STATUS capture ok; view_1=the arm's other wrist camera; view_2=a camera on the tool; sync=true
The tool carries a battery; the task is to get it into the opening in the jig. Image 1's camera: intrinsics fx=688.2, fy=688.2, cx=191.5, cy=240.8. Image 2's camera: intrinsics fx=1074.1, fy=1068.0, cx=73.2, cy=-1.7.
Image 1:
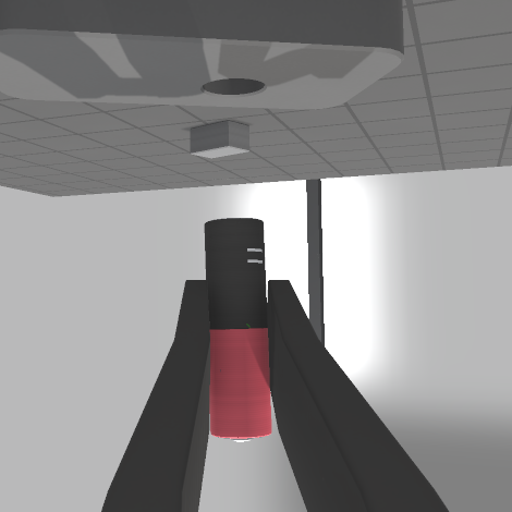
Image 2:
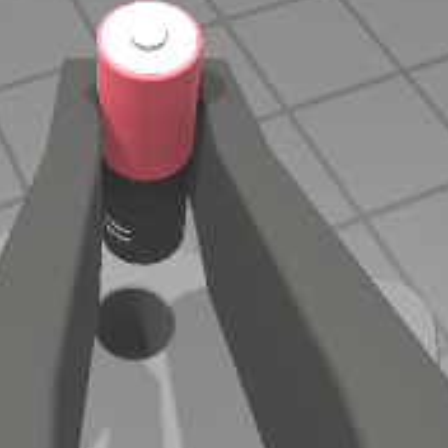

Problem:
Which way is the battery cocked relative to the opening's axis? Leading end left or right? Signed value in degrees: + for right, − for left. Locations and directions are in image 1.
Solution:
-1

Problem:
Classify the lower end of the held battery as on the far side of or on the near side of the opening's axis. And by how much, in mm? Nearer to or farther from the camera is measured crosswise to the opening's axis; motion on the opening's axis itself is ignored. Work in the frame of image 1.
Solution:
0.8 mm to the near side

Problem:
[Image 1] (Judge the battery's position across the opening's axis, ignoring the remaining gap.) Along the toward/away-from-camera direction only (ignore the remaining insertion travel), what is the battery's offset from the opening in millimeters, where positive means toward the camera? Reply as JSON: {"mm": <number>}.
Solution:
{"mm": 0.8}

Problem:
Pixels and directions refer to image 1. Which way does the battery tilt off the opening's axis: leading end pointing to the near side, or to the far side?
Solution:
Far side

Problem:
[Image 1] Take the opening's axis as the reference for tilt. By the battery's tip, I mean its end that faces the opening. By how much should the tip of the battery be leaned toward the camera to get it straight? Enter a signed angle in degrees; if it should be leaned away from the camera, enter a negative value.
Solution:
3°
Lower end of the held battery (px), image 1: (233,221)
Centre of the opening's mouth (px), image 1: (233,88)
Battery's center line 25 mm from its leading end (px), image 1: (237,326)
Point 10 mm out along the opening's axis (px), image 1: (234,128)
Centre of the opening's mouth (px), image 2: (133,321)
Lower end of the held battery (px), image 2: (142,228)
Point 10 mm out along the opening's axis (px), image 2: (135,294)
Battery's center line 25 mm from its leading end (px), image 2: (145,143)
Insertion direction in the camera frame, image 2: [0.01, 0.72, 0.70]
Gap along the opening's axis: 32.9 mm
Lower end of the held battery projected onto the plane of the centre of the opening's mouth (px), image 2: (136,325)
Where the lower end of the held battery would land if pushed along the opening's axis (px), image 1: (231,87)
